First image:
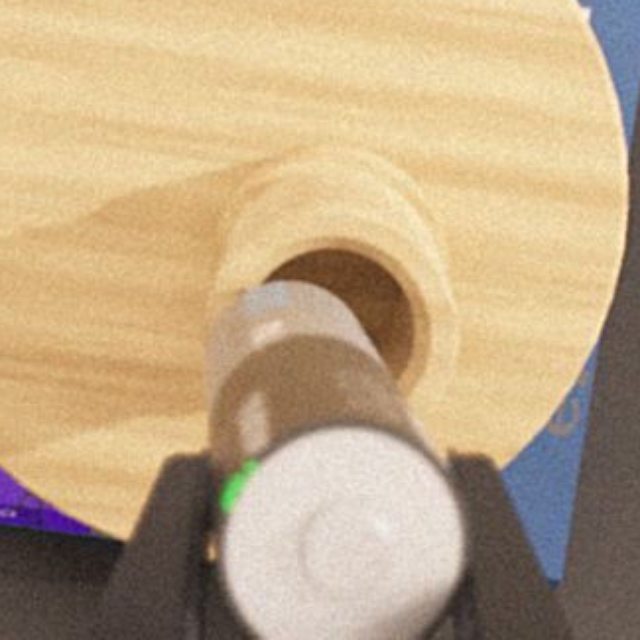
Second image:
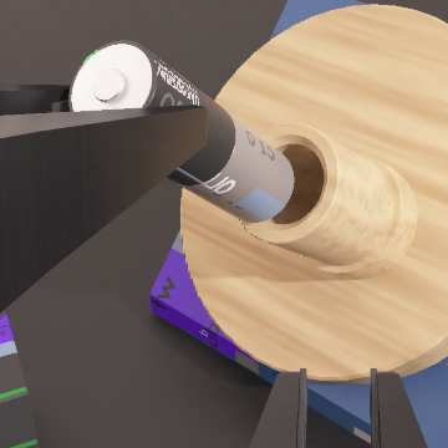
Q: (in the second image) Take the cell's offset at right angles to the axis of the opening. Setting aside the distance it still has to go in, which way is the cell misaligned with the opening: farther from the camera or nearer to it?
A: Farther
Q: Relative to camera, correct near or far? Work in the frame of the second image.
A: Near
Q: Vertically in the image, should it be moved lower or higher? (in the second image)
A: Higher
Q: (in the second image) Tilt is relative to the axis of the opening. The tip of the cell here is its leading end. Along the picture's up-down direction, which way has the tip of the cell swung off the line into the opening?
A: Downward
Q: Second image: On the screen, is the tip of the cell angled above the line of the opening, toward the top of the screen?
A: No
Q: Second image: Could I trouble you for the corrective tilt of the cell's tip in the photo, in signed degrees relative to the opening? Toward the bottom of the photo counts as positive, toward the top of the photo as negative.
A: -5°
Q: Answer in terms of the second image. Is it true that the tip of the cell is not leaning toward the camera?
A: Yes
